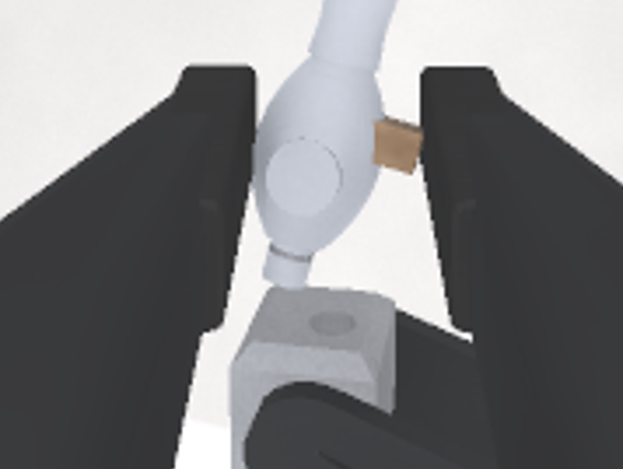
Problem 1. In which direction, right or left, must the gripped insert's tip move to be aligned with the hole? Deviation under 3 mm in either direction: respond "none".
right
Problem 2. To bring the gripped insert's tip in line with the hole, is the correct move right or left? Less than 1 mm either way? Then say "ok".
right
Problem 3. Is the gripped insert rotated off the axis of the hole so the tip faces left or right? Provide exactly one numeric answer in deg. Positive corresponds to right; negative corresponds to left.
-15
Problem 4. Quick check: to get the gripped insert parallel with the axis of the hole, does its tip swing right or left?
right
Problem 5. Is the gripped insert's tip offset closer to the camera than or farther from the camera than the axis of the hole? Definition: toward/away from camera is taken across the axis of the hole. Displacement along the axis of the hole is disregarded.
closer
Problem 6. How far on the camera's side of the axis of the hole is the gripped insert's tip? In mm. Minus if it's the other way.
4
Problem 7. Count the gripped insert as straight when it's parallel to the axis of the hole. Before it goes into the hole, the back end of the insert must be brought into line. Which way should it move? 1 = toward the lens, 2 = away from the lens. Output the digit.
1
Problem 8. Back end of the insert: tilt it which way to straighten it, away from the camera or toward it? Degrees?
Toward the camera, 12°
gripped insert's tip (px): (283, 280)
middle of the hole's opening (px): (332, 322)
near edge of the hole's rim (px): (332, 335)
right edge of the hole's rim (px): (355, 322)
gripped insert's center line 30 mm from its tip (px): (349, 36)
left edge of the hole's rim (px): (309, 323)
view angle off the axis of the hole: 60 degrees
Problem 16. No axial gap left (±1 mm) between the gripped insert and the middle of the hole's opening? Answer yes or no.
no
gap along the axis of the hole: 8 mm
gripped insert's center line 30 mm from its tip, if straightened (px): (282, 37)
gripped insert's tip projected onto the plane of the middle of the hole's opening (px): (283, 340)
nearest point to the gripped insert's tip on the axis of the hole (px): (332, 264)
